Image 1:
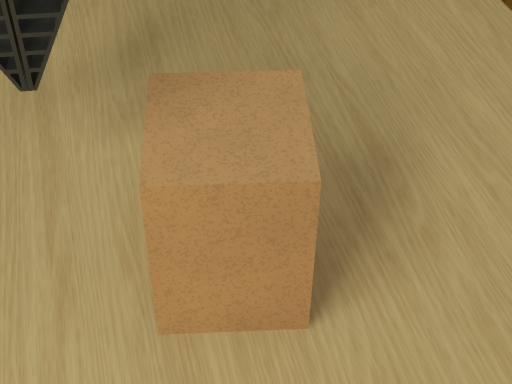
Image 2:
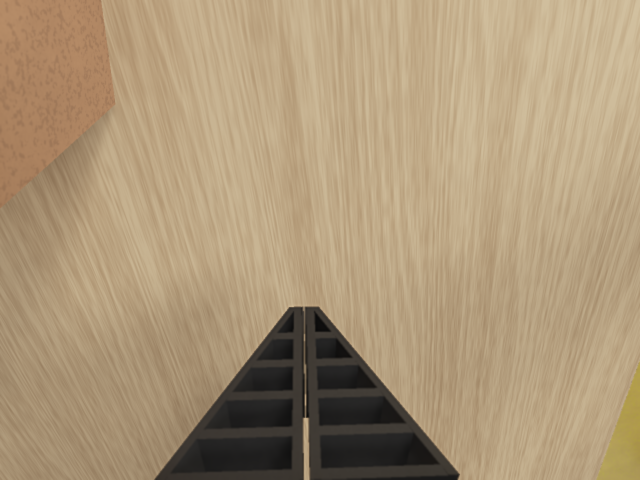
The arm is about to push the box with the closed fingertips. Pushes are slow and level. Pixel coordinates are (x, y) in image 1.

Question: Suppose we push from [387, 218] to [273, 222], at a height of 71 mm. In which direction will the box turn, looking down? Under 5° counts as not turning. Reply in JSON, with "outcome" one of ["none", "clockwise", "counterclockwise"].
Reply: {"outcome": "clockwise"}
